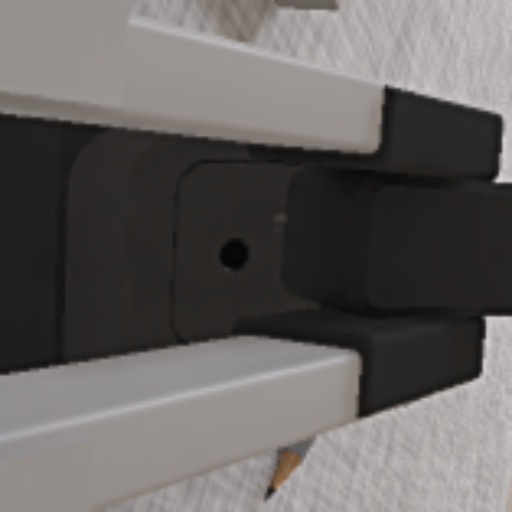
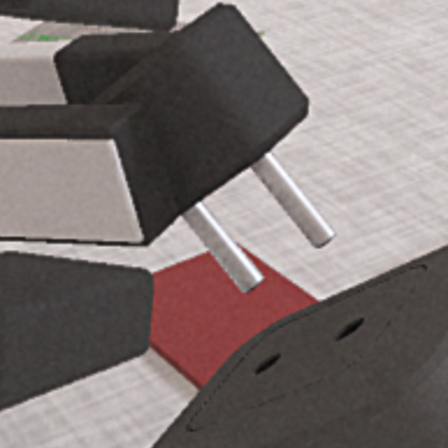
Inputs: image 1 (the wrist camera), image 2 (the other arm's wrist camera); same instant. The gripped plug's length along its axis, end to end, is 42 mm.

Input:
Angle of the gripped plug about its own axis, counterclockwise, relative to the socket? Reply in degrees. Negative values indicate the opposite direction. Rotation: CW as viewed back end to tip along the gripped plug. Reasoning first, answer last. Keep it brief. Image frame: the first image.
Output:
Across its tip, its midline runs from [333, 238] to [335, 214]
Matched to the socket, that would run from [333, 238] to [334, 214]
So it's rolled about 2° clockwise
Final answer: -2

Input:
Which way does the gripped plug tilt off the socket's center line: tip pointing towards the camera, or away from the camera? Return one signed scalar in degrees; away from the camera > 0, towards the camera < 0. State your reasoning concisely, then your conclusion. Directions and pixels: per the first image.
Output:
Tip at [334, 226]
30 mm back along its center line: [429, 242]
If it were straight, that would be at [445, 242]
The difference has a component of 14.6 px towards the camera
At about 4.96 px/mm, that's 14.6 / 4.96 = 2.9 mm
Its back end leans asin(2.9 / 30) = 6° that way, so its tip points away from the camera
Final answer: +6

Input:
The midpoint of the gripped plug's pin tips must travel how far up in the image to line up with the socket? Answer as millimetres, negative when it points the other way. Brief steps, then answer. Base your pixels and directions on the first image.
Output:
Tip at [334, 226], socket at [284, 253]
Gap along the axis ≈ 12.3 mm
Pushed straight in, it lands at [294, 220]
Its miss has a component of 34.3 px up in the image
Scale that way ≈ 5.48 px/mm
Offset = 34.3 / 5.48 = 6.3 mm
Final answer: -6.3
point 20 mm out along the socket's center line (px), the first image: [349, 265]
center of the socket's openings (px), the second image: [307, 347]
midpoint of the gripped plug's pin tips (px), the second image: [290, 265]
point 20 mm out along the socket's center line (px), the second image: [239, 249]
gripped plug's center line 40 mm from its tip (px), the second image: [139, 77]
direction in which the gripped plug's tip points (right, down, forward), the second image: [0.62, 0.78, 0.10]
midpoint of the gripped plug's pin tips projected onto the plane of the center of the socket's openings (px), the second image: [330, 324]

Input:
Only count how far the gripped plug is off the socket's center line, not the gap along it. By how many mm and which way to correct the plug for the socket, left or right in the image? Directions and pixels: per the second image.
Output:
5.4 mm left

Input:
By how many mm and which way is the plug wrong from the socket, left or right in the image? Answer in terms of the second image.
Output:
5.4 mm right

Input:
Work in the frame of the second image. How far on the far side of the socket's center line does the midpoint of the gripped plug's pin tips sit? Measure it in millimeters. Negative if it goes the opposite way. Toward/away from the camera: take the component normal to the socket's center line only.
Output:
+3.4

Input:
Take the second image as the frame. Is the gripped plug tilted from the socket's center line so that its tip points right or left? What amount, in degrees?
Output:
right, 4°

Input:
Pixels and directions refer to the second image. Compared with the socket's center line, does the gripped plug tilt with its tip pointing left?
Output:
no
